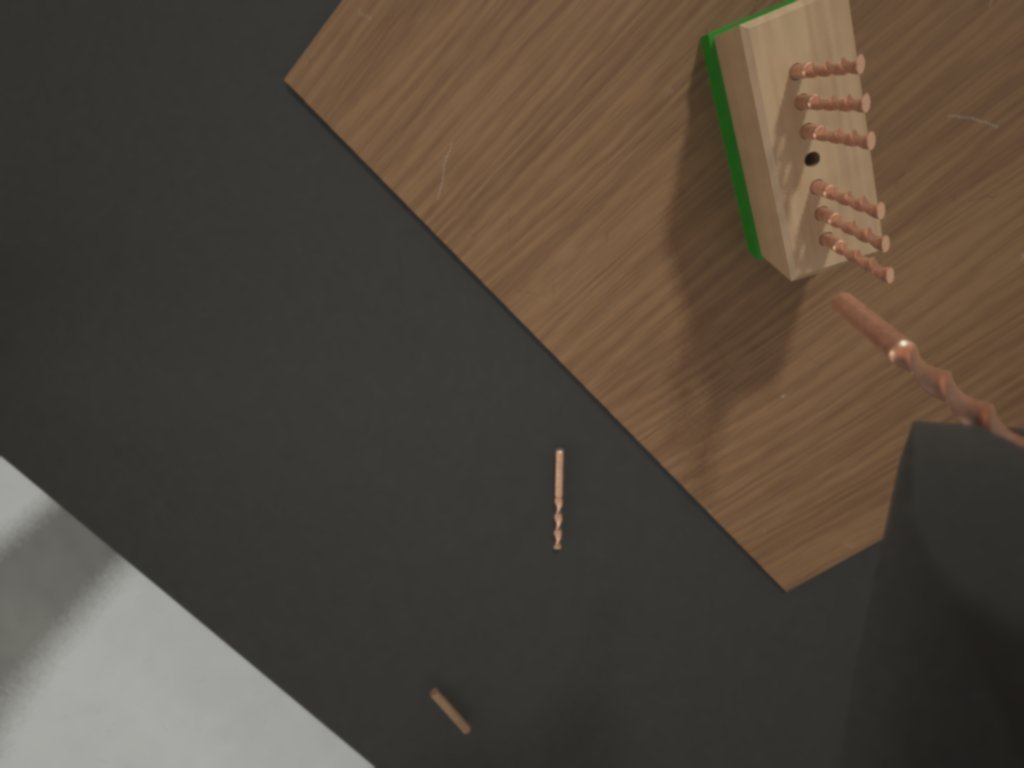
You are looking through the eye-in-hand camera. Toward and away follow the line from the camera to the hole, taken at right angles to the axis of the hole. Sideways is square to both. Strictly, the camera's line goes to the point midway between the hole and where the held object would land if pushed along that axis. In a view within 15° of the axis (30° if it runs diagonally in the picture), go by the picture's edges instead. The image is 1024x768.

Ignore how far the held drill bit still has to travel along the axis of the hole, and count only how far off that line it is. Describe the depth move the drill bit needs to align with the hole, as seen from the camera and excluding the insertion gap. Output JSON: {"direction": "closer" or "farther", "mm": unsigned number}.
{"direction": "farther", "mm": 8.3}
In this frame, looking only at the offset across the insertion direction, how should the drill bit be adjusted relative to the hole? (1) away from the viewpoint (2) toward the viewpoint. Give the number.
1
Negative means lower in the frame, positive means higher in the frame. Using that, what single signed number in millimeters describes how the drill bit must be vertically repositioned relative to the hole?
+22.4 mm
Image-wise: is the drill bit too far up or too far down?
Too far down
